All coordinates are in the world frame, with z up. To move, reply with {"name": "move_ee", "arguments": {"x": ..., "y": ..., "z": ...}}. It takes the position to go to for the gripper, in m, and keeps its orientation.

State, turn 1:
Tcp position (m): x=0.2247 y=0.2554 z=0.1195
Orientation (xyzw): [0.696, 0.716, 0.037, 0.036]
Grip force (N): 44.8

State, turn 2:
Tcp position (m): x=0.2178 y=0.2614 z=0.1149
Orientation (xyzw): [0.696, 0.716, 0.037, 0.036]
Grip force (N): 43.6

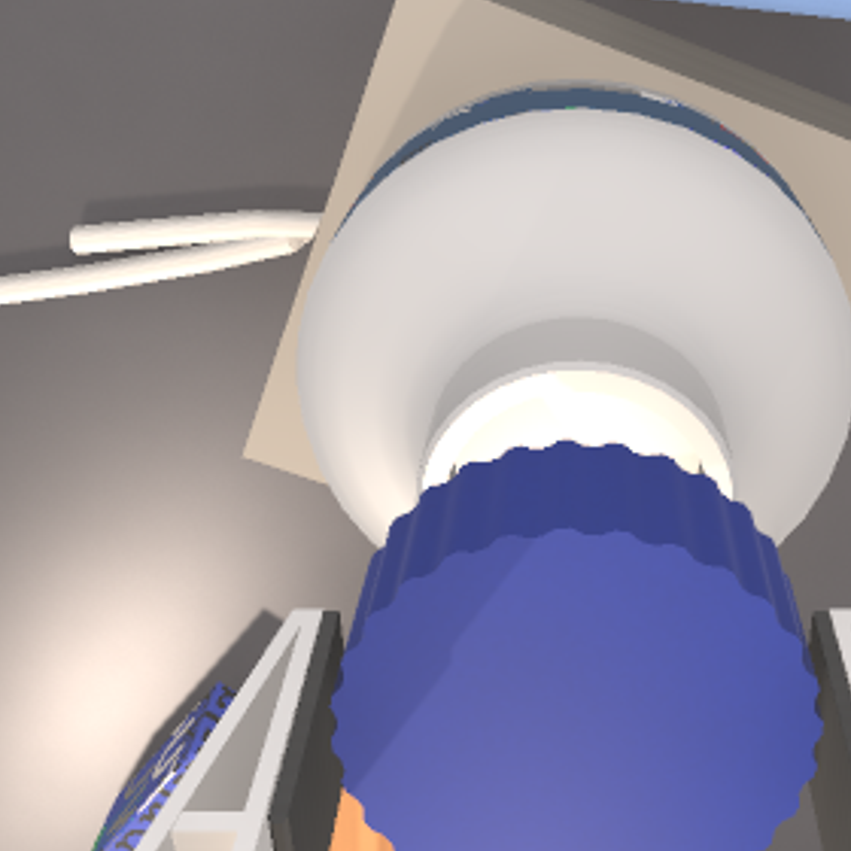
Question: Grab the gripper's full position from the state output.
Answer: x=0.2178 y=0.2614 z=0.1149
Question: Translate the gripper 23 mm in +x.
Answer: {"name": "move_ee", "arguments": {"x": 0.2408, "y": 0.2614, "z": 0.1149}}
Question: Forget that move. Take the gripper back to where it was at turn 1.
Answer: {"name": "move_ee", "arguments": {"x": 0.2247, "y": 0.2554, "z": 0.1195}}
